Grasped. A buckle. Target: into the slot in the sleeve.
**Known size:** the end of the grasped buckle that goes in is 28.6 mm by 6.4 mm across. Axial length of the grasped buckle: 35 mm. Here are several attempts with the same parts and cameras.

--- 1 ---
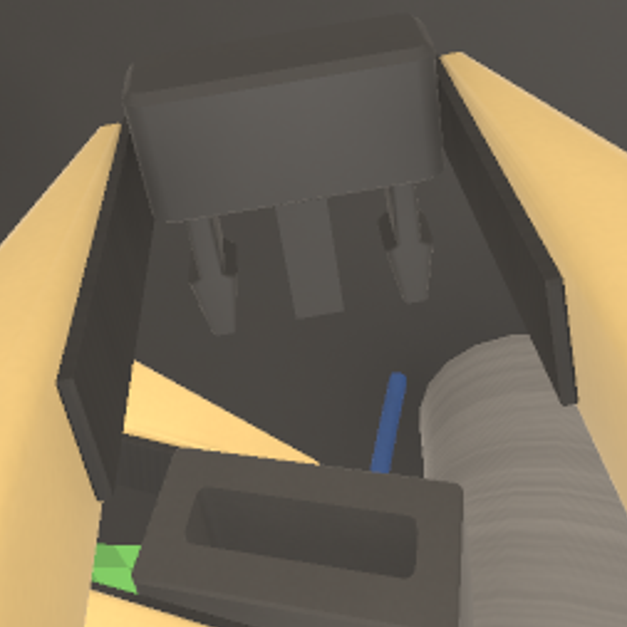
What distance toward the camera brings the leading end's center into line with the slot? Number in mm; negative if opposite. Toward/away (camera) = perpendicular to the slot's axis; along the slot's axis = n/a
+7.9
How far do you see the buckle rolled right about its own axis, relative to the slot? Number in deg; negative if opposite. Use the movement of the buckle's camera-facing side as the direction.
+18
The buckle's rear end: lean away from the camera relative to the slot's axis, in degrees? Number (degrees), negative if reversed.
0
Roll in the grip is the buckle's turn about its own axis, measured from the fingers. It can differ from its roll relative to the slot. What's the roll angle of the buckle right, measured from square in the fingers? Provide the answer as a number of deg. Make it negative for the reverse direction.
0
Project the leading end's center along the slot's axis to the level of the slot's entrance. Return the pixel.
[345, 456]

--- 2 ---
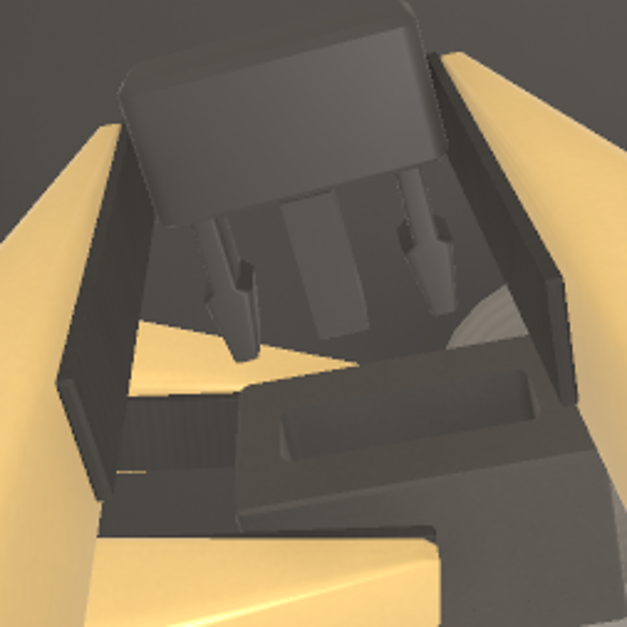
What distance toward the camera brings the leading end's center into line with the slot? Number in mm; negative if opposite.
+3.9
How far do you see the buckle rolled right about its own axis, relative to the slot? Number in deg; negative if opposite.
+1
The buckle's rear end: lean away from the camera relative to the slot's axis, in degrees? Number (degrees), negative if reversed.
+5
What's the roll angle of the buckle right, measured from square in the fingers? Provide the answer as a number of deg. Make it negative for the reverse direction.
-2
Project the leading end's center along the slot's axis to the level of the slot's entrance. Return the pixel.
[361, 396]

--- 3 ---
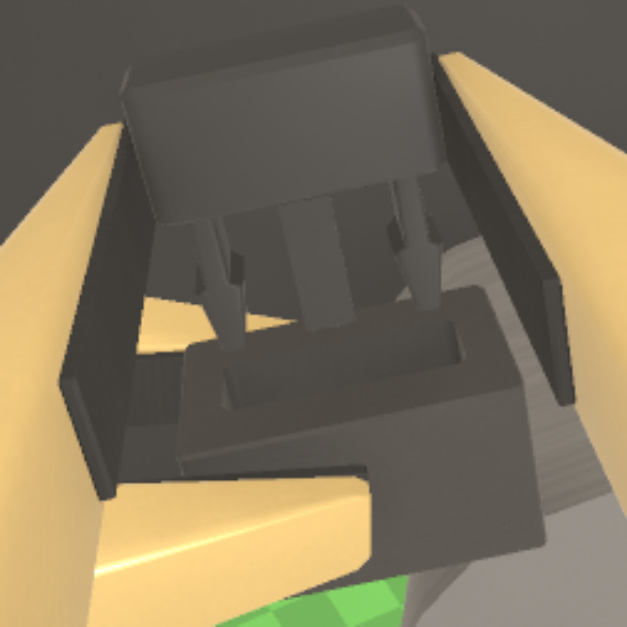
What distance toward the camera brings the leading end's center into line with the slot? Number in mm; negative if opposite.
0.0
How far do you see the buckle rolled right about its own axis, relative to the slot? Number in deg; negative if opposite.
0
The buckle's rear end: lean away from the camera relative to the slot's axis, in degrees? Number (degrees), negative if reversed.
0
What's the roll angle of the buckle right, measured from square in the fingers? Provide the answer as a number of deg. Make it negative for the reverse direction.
0
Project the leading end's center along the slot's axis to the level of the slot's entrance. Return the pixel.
[341, 363]

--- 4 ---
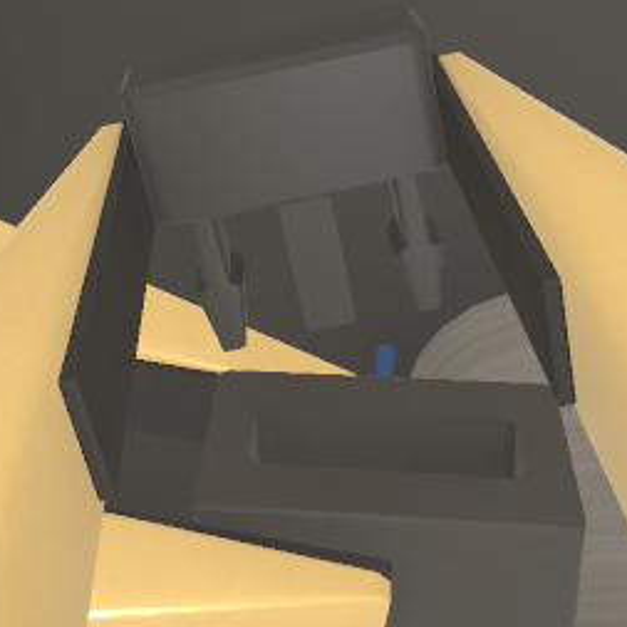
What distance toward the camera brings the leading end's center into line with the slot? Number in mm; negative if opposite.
+9.8
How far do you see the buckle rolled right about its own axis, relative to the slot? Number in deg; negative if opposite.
+10
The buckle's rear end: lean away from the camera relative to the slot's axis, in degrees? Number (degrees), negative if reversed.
+2
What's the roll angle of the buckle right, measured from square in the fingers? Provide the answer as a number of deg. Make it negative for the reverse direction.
0
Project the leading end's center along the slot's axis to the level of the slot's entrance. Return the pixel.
[331, 367]

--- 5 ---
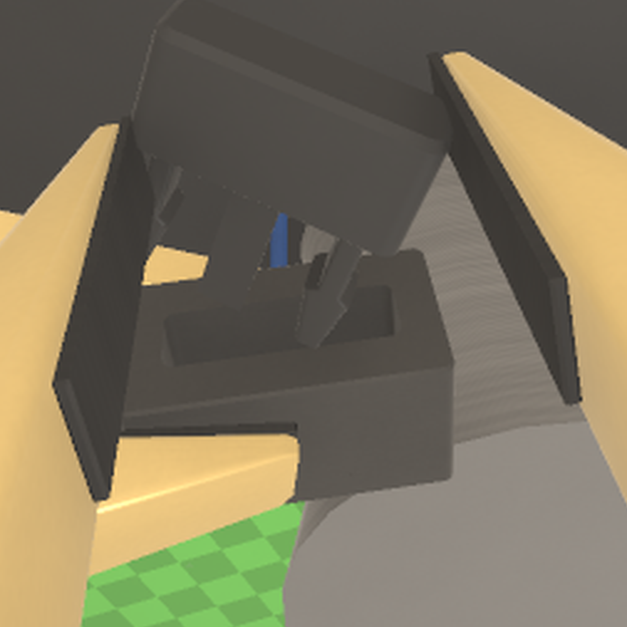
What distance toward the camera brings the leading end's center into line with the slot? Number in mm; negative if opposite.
+2.9
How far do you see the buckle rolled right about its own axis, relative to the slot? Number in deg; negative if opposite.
-22
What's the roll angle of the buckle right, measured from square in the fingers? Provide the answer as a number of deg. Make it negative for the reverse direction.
-23
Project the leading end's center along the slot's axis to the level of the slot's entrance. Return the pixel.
[232, 314]

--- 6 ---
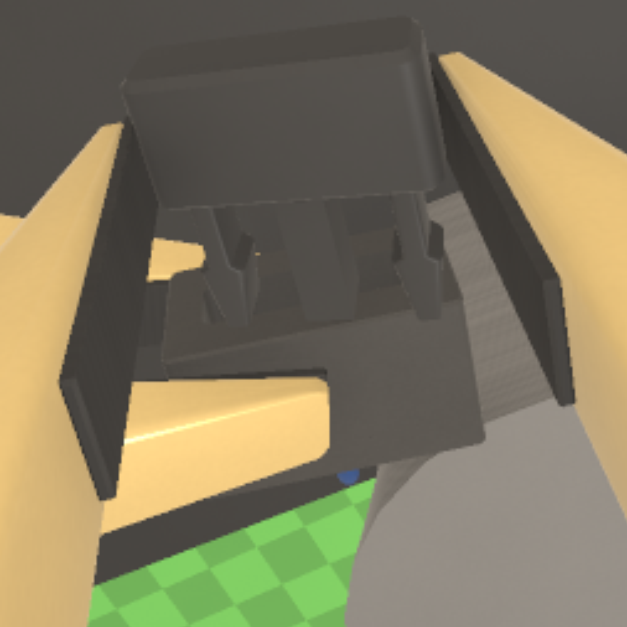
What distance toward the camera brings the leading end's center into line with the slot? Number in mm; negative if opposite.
-14.0
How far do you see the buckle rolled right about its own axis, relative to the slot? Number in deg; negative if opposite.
-14
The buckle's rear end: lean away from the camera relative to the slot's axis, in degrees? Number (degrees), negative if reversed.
-2
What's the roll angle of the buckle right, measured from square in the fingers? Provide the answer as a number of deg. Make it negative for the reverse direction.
-14
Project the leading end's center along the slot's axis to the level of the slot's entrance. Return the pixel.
[345, 354]

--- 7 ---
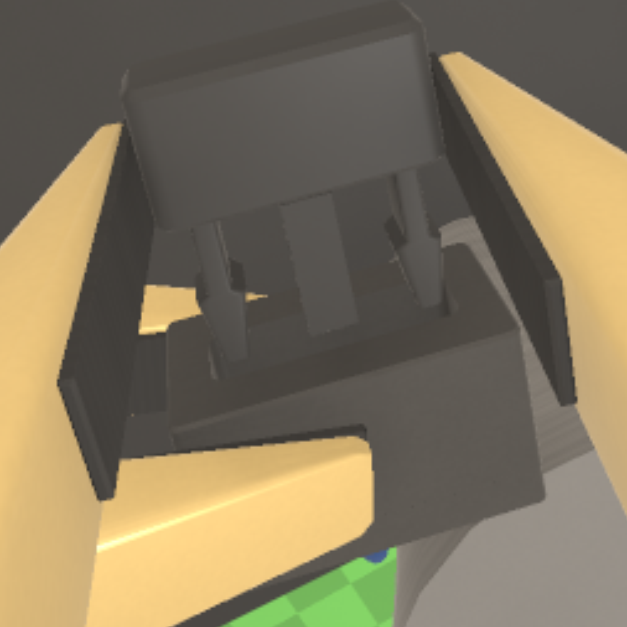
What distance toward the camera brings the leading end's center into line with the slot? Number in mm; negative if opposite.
0.0
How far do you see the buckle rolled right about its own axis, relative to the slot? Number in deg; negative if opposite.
0
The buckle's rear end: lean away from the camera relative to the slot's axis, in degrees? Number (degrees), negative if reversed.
0
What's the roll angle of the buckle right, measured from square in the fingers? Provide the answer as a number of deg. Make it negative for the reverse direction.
+6
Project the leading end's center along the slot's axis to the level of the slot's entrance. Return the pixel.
[332, 325]

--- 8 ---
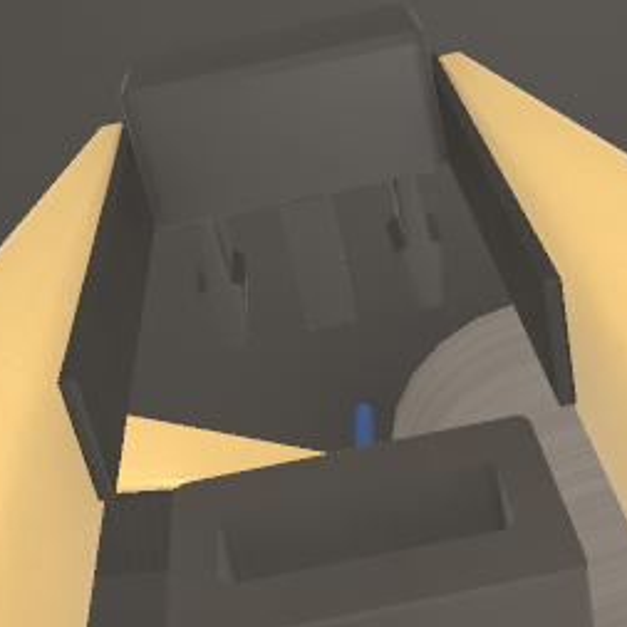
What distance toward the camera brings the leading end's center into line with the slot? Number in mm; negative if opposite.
+19.0
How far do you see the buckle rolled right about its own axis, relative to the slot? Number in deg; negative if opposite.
0
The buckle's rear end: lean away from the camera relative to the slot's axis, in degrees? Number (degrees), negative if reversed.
-1
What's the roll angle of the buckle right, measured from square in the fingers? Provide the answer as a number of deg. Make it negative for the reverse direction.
0
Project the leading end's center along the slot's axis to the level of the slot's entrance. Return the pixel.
[345, 374]
